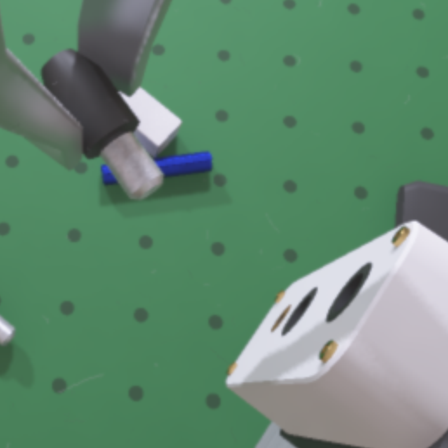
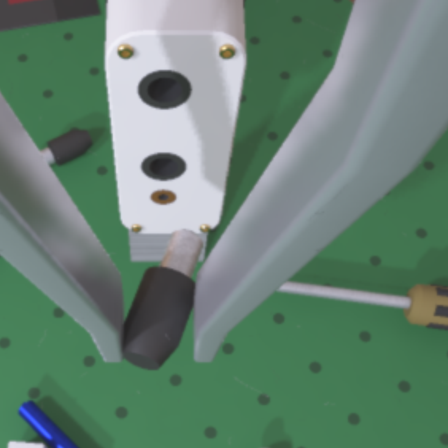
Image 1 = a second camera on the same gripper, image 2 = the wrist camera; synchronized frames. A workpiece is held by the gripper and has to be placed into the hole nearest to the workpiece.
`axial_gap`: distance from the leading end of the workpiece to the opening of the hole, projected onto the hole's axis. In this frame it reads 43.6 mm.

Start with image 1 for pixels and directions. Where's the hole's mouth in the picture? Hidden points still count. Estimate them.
(348, 292)

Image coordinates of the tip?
(150, 191)

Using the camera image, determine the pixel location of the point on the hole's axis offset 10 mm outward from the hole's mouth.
(305, 261)

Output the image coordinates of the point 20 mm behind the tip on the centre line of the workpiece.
(97, 118)

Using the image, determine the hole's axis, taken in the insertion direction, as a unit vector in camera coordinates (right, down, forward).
[0.79, 0.57, -0.21]

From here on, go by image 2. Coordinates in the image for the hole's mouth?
(164, 90)

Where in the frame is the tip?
(188, 236)

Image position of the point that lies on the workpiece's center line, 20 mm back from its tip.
(163, 303)

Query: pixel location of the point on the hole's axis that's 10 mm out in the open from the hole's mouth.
(164, 120)

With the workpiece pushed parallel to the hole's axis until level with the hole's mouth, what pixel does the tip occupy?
(186, 98)

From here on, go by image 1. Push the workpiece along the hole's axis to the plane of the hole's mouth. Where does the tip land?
(327, 319)

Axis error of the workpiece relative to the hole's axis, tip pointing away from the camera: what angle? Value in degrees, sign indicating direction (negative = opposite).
-5

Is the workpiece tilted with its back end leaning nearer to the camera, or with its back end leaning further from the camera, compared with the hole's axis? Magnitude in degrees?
5° further
